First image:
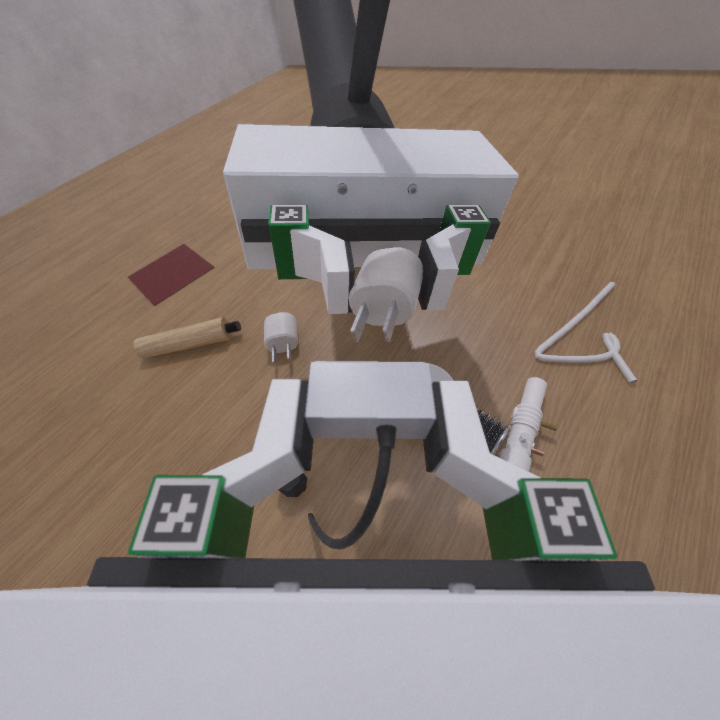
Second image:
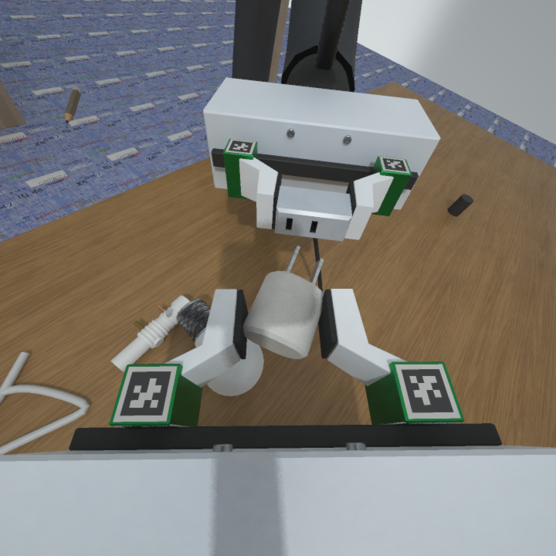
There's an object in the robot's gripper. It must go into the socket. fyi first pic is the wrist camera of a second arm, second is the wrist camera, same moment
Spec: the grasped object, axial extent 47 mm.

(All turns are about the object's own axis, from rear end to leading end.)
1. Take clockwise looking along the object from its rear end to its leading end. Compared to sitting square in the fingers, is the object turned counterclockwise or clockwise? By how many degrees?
Clockwise, 19°
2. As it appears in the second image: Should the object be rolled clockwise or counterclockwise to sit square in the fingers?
Counterclockwise
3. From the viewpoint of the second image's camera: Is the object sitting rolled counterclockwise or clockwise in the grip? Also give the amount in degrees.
Clockwise, 19°
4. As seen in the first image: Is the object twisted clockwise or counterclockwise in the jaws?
Counterclockwise
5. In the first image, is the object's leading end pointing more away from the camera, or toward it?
Toward
